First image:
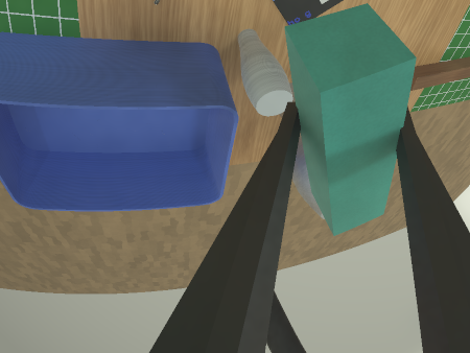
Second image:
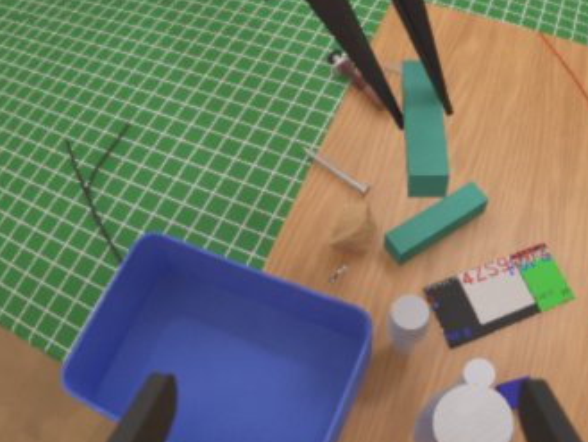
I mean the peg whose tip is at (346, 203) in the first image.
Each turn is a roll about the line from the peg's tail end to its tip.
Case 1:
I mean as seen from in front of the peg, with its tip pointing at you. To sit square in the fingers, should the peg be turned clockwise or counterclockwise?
Counterclockwise
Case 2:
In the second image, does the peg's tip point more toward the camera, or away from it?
Toward
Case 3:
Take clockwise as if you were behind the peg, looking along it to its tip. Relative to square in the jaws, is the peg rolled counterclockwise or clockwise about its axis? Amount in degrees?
26° counterclockwise
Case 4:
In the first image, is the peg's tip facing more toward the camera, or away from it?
Away
